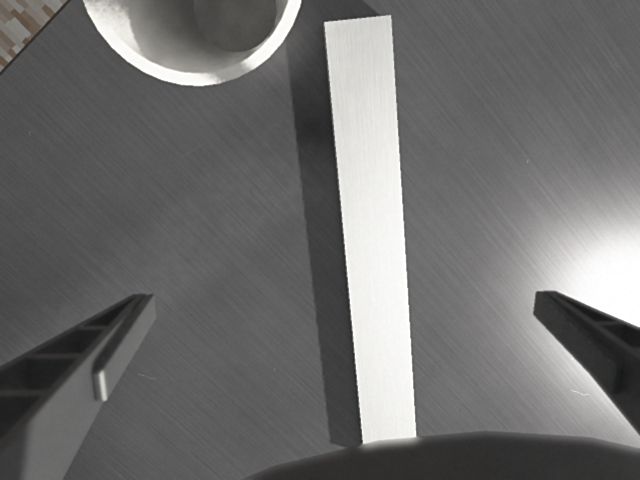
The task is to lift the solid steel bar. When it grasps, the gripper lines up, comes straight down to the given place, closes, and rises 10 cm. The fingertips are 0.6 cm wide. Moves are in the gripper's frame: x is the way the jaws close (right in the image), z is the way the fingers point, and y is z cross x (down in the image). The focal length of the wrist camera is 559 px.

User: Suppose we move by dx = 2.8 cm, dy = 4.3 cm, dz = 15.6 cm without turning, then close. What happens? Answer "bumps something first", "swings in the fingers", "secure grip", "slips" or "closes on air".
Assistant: secure grip
